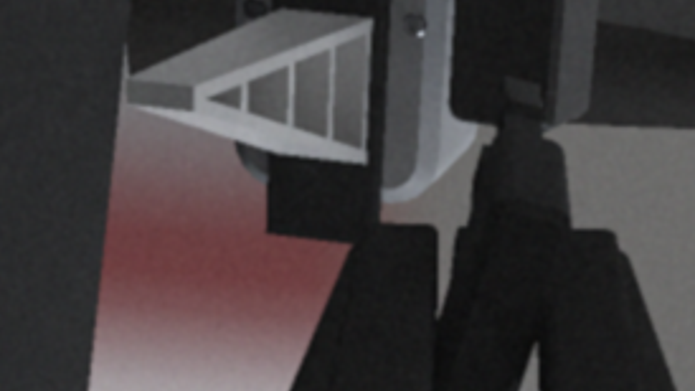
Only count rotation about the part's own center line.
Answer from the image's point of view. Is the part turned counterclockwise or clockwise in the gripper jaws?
clockwise
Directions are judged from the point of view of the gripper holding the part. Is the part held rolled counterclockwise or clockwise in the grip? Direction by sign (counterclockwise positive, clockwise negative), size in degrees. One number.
-14
